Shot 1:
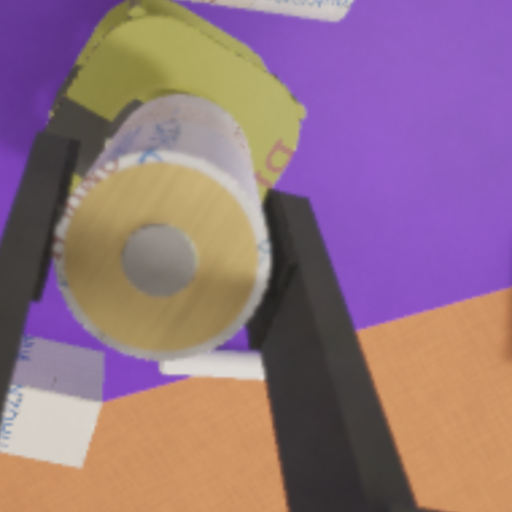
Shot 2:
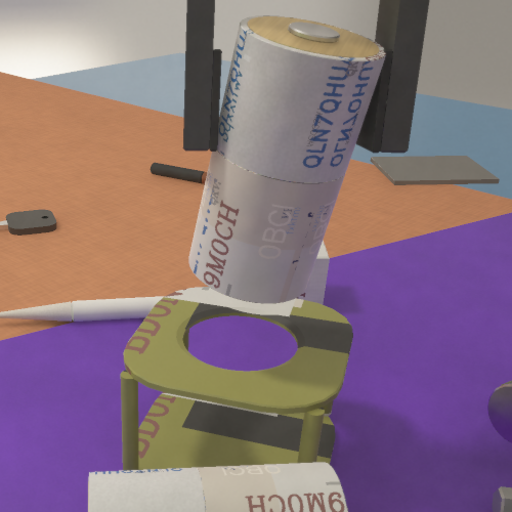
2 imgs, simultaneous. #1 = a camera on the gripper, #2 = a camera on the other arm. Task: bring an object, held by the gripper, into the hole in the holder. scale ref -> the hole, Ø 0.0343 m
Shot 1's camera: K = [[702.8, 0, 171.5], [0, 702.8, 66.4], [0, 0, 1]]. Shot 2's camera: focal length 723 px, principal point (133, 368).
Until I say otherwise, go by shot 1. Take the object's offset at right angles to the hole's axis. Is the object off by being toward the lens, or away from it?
Toward the lens, 5 mm.
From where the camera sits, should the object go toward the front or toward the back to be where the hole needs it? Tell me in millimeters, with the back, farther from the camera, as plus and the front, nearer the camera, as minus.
+5 mm
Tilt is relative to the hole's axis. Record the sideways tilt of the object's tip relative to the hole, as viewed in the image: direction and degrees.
Right, 6°
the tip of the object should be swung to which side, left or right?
left
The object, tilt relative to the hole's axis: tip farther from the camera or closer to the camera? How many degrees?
9 degrees farther
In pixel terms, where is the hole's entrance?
(168, 150)
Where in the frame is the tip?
(180, 163)
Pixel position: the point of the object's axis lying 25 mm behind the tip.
(174, 192)
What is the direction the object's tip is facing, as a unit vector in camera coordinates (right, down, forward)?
[0.06, -0.10, 0.99]
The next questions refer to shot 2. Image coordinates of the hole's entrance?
(240, 336)
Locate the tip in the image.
(247, 270)
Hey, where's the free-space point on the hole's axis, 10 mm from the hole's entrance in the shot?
(242, 307)
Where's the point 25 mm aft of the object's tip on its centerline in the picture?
(271, 186)
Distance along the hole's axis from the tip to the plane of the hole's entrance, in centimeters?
2.4 cm
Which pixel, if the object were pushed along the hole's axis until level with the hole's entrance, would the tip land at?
(241, 347)
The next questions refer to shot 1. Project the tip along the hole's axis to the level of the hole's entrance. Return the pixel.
(173, 130)
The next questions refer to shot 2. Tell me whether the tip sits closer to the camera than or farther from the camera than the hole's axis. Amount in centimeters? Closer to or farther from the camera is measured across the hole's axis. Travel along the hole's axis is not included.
0.6 cm closer
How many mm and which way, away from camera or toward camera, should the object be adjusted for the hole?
6 mm away from the camera.
